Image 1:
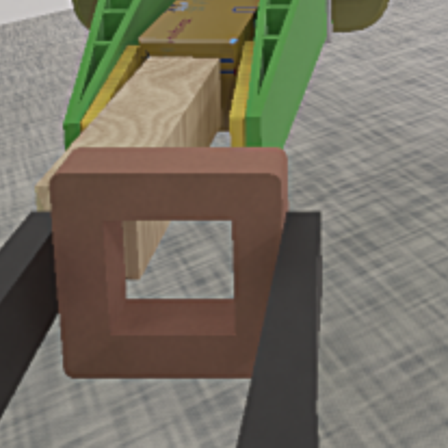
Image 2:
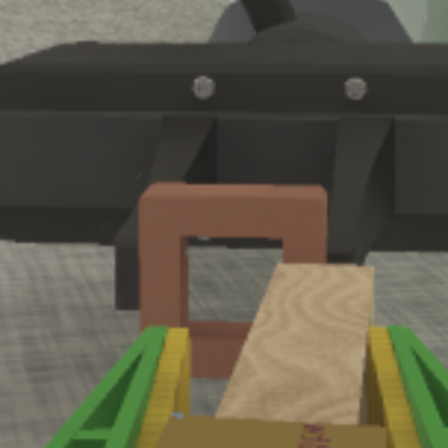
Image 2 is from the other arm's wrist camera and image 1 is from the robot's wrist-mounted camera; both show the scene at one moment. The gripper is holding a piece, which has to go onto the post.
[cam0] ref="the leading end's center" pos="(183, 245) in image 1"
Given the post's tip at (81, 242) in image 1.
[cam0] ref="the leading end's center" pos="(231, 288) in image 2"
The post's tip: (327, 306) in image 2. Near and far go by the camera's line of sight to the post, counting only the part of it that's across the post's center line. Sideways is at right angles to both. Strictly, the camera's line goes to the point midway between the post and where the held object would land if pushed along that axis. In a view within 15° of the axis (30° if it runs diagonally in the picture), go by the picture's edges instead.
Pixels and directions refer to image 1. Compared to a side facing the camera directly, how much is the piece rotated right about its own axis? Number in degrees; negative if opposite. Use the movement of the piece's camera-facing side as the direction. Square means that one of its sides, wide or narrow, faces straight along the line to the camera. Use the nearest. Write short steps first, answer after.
Across its leading end, its midline runs from (76, 245) to (289, 245)
Square to the camera, that would run from (82, 208) to (282, 281)
So it's rolled about 22° left
=> -22
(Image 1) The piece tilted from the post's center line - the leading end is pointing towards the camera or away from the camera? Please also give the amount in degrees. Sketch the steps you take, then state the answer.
If it were straight, the piece would be seen about 36° from end-on
It's seen about 35° from end-on
Its rear end leans 36 - 35 = 1° towards the camera, so its leading end points away from the camera
=> 1 deg away
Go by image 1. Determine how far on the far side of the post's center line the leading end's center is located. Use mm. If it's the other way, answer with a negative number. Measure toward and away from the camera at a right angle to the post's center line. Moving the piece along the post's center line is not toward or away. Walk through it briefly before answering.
Image 1: leading end at (183, 245), post at (81, 242)
Image 2: leading end at (231, 288), post at (327, 306)
Let g be the gap along the axis, d the offset away from image 1's camera, and s the offset to the right in image 1
s ≈ 11.4 mm
In image 1 it looks -5.8 mm out along the axis: 0.62 g + 0.78 d - 0.06 s = -5.8
In image 2 it looks -1.0 mm out along the axis: 0.36 g - 0.68 d - 0.64 s = -1.0
Solving: g = 2.0 mm, d = -8.2 mm
=> -8.2
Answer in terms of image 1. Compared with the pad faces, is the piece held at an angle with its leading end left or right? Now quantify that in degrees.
0 deg
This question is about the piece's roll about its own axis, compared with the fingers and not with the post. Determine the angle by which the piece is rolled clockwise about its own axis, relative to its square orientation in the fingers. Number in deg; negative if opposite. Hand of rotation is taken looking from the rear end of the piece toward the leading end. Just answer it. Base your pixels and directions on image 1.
0
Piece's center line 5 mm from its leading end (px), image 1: (173, 269)
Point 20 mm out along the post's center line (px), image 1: (5, 352)
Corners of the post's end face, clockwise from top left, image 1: (43, 208), (114, 210), (118, 275), (49, 273)
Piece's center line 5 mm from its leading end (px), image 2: (235, 276)
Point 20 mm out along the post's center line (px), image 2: (337, 260)
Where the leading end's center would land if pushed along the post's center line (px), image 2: (228, 293)
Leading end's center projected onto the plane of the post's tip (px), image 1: (187, 236)
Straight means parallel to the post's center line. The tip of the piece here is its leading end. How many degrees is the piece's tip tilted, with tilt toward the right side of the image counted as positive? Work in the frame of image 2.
2°
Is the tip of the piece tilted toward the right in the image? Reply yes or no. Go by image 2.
yes
